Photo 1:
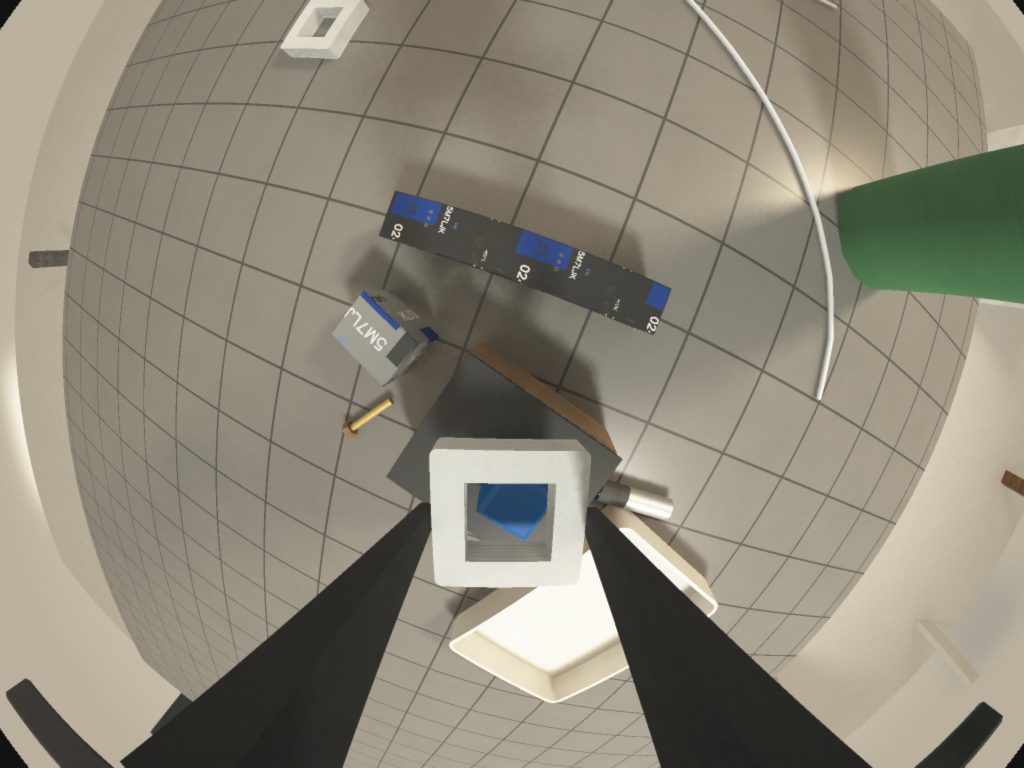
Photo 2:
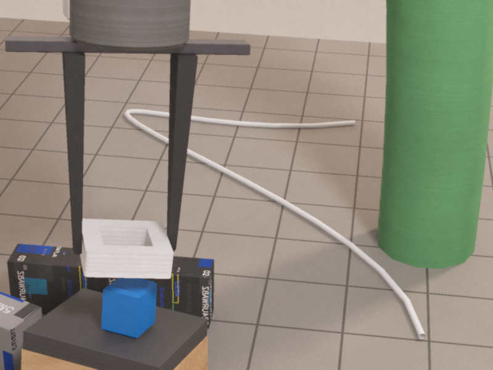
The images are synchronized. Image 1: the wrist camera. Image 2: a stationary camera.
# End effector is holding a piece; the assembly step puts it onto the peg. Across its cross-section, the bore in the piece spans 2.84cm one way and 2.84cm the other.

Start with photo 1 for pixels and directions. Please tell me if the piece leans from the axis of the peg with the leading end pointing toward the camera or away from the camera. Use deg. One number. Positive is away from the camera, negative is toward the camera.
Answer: -1

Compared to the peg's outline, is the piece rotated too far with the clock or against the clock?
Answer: against

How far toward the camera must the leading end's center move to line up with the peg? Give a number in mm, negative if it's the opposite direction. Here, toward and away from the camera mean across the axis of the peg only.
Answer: -6

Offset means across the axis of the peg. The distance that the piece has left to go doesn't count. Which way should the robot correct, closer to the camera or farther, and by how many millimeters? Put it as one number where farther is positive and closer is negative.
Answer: +6 mm

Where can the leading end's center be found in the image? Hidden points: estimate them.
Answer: [507, 505]

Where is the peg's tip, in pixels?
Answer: [517, 506]

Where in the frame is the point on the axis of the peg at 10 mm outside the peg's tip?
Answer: [518, 516]

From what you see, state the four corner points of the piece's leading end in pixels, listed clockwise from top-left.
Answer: [436, 436], [580, 439], [570, 562], [439, 562]

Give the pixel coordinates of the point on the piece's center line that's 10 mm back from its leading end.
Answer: [508, 517]

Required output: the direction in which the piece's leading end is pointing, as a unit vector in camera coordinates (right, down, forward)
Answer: [-0.07, -0.08, 0.99]

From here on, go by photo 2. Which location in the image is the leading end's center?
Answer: [123, 260]

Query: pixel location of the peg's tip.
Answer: [130, 283]

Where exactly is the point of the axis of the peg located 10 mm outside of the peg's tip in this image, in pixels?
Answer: [131, 267]

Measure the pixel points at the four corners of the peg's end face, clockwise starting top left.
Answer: [108, 285], [123, 274], [153, 281], [138, 293]

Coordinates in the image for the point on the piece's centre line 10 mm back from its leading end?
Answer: [124, 244]

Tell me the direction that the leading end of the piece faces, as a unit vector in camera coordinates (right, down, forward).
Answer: [-0.12, 0.94, 0.33]

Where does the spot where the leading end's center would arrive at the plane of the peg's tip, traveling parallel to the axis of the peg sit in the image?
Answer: [122, 279]

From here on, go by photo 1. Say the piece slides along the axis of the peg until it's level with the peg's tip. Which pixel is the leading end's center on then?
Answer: [506, 493]
